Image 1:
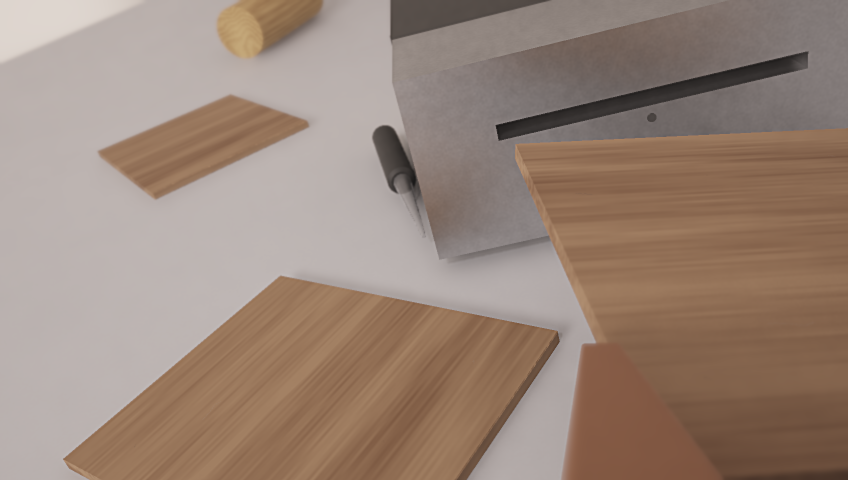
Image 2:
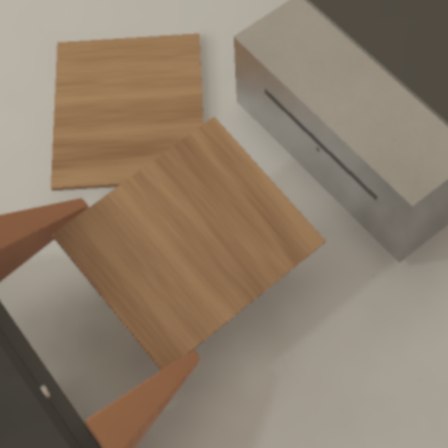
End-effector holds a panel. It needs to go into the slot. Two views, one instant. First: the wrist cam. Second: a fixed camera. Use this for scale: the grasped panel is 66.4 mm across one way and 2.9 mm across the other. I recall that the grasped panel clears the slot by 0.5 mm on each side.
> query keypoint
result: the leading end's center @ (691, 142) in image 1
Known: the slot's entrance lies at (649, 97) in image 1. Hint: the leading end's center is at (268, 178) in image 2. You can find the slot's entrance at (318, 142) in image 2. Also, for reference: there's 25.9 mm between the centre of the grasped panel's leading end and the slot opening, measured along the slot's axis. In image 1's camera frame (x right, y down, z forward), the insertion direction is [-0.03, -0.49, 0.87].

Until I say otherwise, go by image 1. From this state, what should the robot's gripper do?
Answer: Roll the panel 12° counterclockwise, as seen from its back end. Then push it straight in.
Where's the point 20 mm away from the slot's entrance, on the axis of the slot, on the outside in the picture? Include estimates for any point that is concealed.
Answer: (680, 131)
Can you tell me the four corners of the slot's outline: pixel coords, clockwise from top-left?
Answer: (495, 125), (808, 50), (807, 68), (498, 140)
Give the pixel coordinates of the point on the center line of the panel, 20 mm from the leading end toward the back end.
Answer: (738, 189)
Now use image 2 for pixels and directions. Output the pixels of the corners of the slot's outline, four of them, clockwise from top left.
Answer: (264, 87), (377, 196), (376, 201), (264, 93)
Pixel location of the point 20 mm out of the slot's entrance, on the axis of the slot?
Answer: (280, 170)
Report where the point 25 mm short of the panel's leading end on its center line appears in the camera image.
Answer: (219, 215)
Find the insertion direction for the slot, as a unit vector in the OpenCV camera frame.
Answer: [0.78, -0.54, 0.30]
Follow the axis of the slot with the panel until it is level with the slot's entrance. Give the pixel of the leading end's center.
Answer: (318, 142)
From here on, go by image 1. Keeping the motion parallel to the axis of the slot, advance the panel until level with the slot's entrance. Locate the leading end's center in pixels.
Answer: (650, 96)
